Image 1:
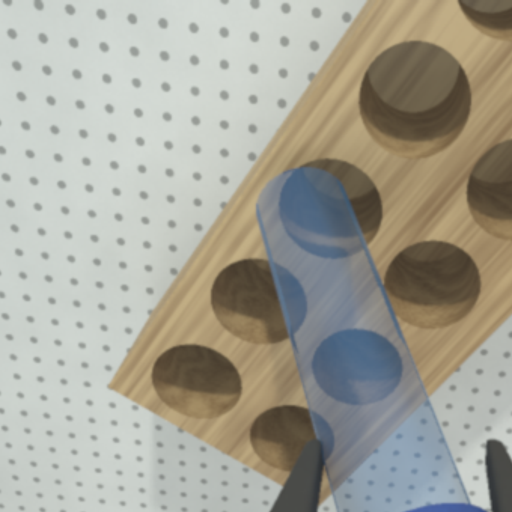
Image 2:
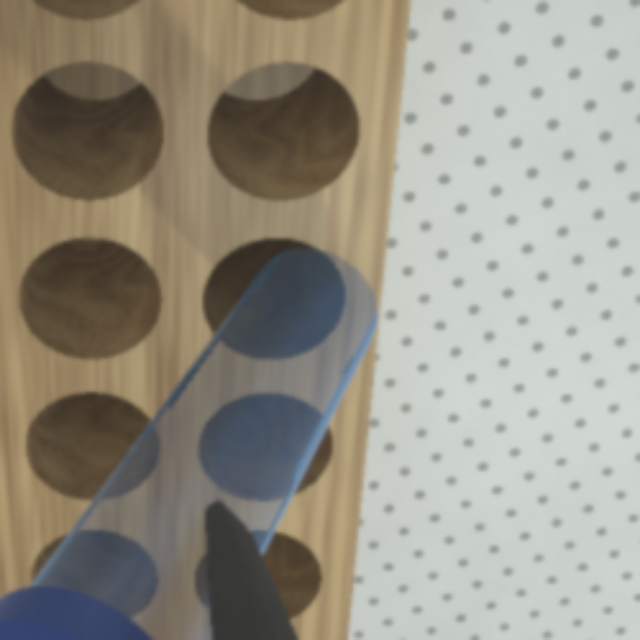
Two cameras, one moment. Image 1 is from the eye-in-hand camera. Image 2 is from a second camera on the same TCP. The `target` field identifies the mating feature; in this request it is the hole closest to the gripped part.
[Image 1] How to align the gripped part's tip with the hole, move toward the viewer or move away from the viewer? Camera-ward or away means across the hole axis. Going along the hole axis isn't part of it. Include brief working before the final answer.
Image 1: tip at (301, 205), hole at (330, 210)
Image 2: tip at (316, 303), hole at (273, 300)
Let g be the gap along the axis, d the offset away from image 1's camera, and s the offset to the right in image 1
s ≈ -7.3 mm
In image 1 it looks 0.6 mm out along the axis: 0.36 g + 0.93 d + 0.05 s = 0.6
In image 2 it looks 1.9 mm out along the axis: 0.54 g - 0.83 d + 0.13 s = 1.9
Solving: g = 4.3 mm, d = -0.6 mm
Final answer: away

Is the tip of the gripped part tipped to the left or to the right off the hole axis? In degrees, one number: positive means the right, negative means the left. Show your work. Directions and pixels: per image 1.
Tip at (301, 205)
50 mm back along its center line: (350, 350)
If it were straight, that would be at (271, 297)
The difference has a component of 91.1 px to the right
At about 5.05 px/mm, that's 91.1 / 5.05 = 18.0 mm
Its tail end leans asin(18.0 / 50) = 21° that way, so its tip points to the left
Final answer: -21

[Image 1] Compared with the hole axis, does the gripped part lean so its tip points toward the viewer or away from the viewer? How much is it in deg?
toward, 11°
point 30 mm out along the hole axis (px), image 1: (319, 259)
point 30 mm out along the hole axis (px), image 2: (292, 399)
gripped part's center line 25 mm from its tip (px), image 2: (273, 373)
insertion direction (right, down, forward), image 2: [0.01, -0.42, 0.91]
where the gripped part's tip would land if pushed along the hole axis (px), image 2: (313, 291)
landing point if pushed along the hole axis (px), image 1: (303, 199)
